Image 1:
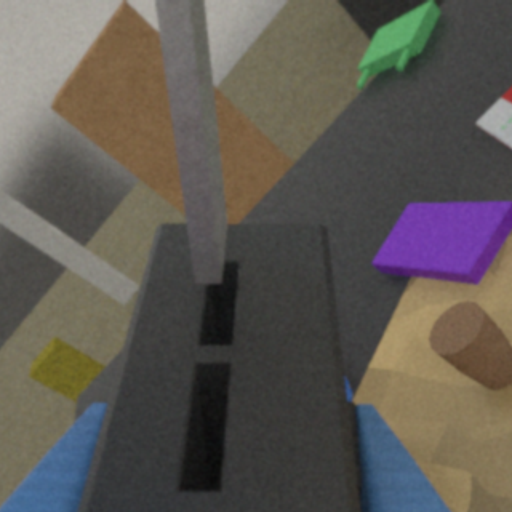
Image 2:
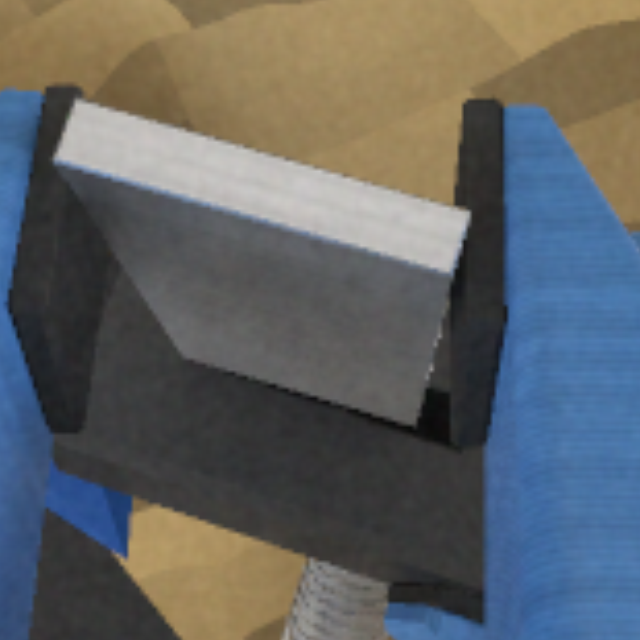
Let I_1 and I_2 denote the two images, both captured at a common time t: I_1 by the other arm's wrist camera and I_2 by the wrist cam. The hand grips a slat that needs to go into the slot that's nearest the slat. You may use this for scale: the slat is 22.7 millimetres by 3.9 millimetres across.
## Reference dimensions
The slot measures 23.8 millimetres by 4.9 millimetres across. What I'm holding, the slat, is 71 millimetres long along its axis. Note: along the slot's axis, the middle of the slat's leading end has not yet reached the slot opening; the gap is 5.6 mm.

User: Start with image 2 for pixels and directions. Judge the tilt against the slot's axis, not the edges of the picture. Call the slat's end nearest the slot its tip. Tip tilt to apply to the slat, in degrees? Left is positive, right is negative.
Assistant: +6°
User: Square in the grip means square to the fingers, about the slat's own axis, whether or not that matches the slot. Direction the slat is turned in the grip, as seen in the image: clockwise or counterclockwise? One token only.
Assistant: clockwise
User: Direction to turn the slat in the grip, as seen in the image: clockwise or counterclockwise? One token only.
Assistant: counterclockwise
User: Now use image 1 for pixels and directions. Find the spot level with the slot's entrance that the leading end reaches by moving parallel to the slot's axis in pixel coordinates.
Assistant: (215,282)
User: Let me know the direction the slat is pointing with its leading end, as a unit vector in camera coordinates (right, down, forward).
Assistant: [0.05, 0.79, 0.61]
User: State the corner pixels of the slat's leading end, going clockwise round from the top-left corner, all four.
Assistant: (205,225), (227,223), (221,284), (195,285)
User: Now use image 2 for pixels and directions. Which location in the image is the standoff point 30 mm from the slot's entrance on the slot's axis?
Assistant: (389,326)
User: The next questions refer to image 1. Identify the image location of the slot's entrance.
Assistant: (220,298)
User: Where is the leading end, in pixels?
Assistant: (212,252)
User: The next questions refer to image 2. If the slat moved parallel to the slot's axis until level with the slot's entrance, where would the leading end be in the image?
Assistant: (300,382)
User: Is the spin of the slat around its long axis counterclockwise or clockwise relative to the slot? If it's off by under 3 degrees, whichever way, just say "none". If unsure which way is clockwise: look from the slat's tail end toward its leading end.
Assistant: none
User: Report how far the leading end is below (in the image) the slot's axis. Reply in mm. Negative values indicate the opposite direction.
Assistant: 0
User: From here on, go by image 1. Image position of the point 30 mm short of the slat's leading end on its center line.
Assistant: (187,41)
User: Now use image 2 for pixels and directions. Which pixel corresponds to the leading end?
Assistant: (304,372)
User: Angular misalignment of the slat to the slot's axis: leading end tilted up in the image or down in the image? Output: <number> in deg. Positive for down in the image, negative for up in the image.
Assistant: -1
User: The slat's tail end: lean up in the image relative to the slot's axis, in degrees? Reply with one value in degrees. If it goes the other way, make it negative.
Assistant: -1
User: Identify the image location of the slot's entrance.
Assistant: (351,386)
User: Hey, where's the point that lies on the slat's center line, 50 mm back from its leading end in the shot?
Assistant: (278,262)
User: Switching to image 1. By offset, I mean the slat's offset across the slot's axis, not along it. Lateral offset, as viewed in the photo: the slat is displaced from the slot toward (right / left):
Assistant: Left
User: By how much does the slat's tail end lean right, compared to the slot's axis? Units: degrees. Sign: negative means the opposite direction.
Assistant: -3
